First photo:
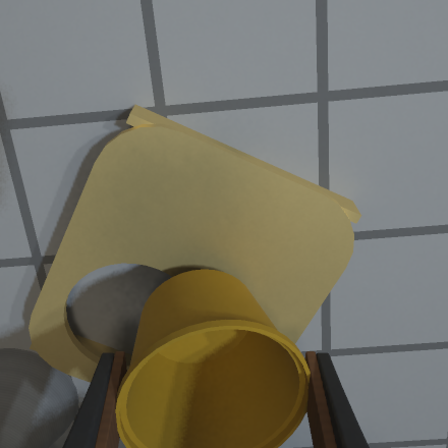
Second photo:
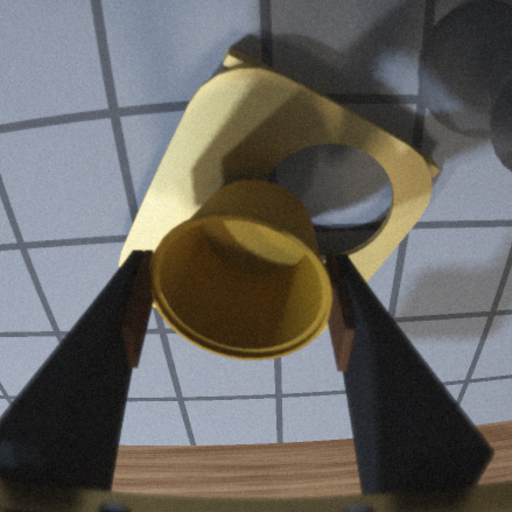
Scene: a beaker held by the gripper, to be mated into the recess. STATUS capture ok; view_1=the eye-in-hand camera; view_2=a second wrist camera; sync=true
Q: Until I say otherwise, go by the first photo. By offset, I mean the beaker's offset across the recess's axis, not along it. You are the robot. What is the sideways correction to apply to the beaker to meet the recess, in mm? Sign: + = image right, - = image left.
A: -20.3 mm
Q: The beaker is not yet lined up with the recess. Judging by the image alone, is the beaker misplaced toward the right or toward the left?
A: Toward the right
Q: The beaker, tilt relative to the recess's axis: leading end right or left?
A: left
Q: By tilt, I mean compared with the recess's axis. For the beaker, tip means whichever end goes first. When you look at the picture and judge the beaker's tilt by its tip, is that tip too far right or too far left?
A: The tip is too far left.
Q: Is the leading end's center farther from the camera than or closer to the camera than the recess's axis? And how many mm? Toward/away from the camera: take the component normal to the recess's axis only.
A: 9.1 mm closer
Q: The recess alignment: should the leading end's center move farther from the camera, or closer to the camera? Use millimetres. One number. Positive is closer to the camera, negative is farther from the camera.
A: -9.1
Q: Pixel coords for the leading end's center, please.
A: x=198, y=318
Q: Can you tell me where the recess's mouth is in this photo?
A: x=131, y=320
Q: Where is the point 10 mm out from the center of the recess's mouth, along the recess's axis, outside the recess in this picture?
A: x=125, y=344
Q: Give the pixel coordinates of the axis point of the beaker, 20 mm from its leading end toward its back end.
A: x=209, y=371
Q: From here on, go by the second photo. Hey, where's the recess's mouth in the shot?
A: x=326, y=206
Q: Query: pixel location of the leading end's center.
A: x=256, y=230
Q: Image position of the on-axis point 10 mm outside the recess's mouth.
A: x=331, y=224
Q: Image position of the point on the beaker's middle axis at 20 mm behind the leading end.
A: x=244, y=271
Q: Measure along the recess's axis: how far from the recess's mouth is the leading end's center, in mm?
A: 5.8 mm
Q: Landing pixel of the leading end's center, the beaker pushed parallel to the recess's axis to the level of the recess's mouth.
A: x=256, y=220
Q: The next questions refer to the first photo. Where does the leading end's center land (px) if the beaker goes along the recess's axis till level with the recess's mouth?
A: x=199, y=305
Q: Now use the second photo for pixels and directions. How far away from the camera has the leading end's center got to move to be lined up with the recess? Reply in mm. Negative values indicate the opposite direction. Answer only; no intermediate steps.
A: -1.8
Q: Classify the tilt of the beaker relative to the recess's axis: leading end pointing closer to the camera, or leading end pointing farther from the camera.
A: farther
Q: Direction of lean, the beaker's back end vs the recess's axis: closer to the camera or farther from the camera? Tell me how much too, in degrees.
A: 3° closer
